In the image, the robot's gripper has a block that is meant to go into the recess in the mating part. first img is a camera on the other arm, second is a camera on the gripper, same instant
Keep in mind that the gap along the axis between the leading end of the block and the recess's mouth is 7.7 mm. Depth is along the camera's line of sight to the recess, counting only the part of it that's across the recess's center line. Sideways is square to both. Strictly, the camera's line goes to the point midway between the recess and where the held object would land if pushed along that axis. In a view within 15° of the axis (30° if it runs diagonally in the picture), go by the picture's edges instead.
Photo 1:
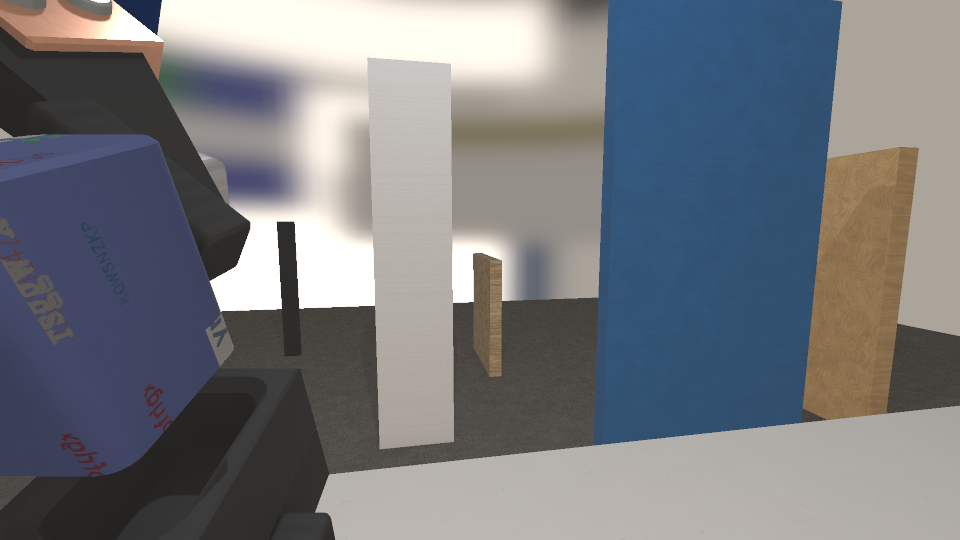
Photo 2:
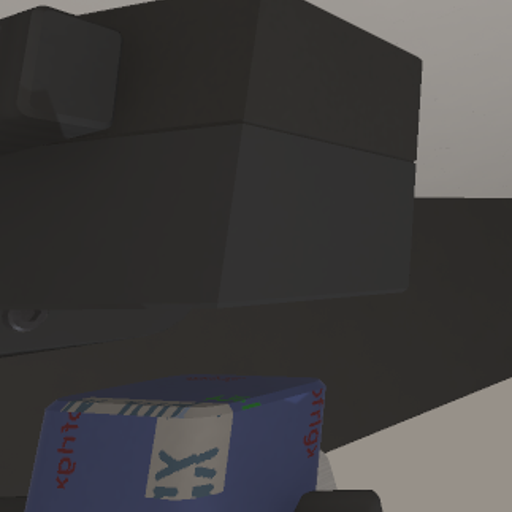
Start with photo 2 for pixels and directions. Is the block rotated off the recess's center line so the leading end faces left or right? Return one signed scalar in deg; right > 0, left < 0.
0
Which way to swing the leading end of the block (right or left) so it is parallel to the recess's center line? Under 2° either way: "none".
none
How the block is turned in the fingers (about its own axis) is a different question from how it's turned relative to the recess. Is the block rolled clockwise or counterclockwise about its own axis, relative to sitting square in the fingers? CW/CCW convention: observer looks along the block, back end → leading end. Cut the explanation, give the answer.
Counterclockwise
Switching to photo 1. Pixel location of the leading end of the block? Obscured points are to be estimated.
[134, 399]
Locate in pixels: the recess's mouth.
[159, 445]
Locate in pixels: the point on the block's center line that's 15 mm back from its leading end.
[70, 284]
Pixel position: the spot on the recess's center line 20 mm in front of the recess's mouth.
[82, 308]
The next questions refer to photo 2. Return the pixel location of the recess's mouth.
[207, 300]
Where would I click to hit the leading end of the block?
[195, 388]
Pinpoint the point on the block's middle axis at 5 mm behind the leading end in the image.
[186, 449]
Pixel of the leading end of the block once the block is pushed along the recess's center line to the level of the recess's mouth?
[208, 300]
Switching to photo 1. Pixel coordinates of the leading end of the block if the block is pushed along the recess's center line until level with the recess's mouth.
[160, 444]
